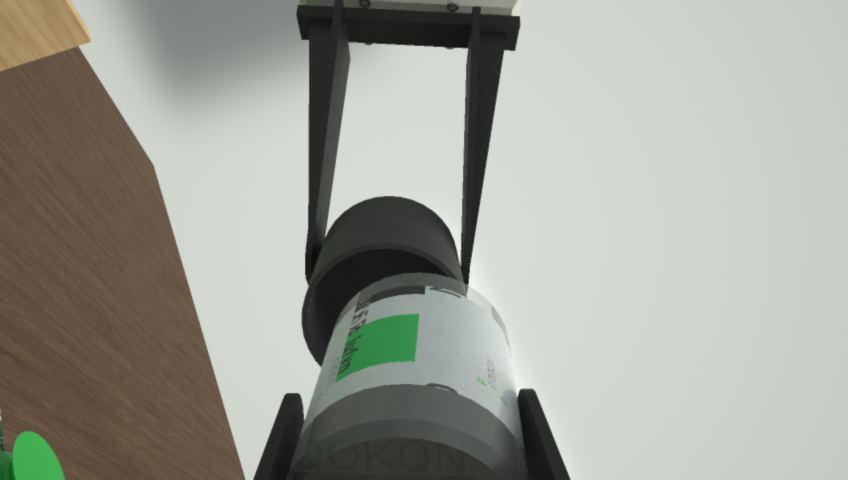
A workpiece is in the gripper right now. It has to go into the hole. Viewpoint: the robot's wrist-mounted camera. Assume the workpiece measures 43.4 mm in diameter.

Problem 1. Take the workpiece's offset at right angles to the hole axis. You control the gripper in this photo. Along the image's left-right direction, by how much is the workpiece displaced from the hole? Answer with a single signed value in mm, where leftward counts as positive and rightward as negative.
-9.3 mm
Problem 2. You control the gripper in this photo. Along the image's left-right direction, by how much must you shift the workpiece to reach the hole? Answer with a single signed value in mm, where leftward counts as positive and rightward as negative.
+9.3 mm
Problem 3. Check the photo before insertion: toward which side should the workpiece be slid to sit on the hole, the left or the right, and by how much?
The left, 9.3 mm
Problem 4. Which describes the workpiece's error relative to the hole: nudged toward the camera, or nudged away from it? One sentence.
It's nudged toward the camera.
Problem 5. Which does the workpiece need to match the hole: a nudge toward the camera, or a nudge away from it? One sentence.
It needs a nudge away from the camera.
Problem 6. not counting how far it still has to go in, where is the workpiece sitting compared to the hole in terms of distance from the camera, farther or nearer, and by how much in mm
nearer, 6.6 mm
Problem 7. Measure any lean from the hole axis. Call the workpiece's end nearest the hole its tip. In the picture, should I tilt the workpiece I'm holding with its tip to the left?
Yes
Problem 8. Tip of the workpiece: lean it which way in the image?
Left
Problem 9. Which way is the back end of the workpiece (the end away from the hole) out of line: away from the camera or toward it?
Away from the camera
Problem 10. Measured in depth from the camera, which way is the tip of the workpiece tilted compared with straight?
Toward the camera
